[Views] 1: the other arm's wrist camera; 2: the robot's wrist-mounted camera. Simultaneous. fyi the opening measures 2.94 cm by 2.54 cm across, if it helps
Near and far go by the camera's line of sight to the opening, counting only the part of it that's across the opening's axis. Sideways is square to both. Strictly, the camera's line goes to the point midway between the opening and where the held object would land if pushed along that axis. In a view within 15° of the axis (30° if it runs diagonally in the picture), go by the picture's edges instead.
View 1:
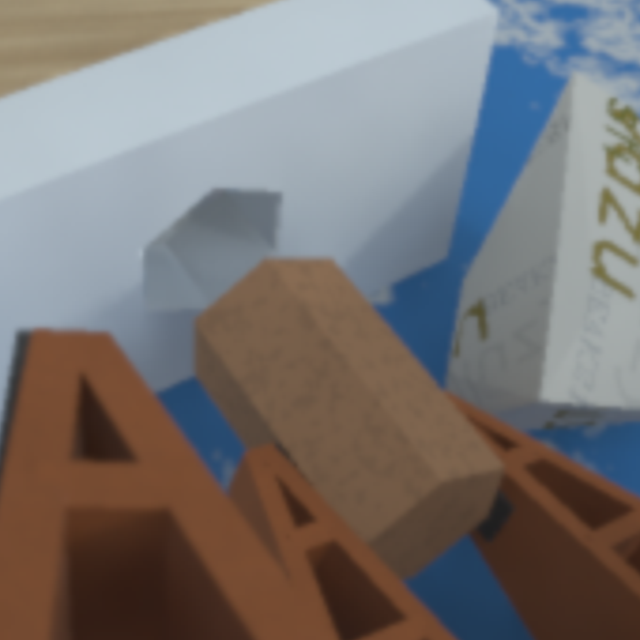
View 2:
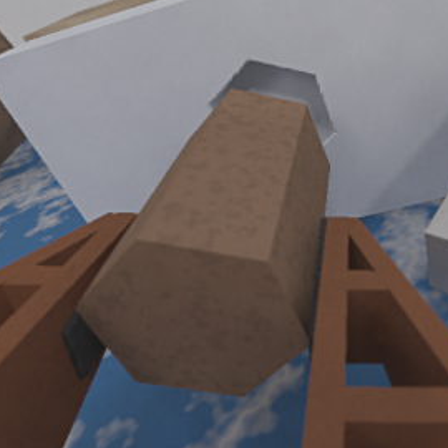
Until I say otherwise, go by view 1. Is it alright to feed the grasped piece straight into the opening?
Yes. It's lined up and straight, so guide it straight in.
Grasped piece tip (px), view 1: (262, 316)
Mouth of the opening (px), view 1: (213, 251)
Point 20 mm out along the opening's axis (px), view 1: (276, 334)
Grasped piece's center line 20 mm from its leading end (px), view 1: (331, 406)
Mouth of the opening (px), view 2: (273, 119)
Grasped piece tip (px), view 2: (261, 151)
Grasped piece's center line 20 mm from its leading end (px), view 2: (240, 208)
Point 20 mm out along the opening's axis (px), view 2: (257, 161)
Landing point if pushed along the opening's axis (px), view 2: (273, 119)
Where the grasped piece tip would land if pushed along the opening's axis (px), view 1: (212, 251)
